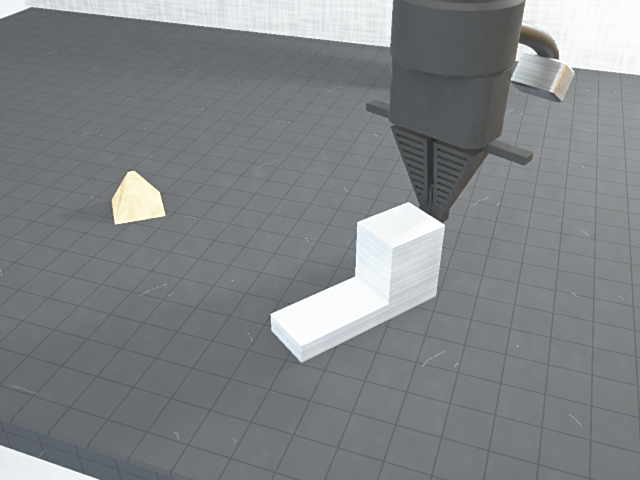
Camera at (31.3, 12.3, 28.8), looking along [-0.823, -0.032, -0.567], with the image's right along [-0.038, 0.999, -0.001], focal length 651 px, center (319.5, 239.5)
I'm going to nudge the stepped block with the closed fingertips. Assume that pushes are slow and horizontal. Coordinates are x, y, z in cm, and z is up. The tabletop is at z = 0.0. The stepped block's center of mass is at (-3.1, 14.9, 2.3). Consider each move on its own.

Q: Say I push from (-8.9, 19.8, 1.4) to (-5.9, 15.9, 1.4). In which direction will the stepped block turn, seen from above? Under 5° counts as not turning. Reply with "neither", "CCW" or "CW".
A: CCW

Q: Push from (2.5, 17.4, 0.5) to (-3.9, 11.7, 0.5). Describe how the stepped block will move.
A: It slides, and turns clockwise by about 55° (seen from above).

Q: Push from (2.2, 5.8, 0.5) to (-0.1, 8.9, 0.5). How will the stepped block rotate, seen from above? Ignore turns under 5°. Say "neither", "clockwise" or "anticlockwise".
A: neither
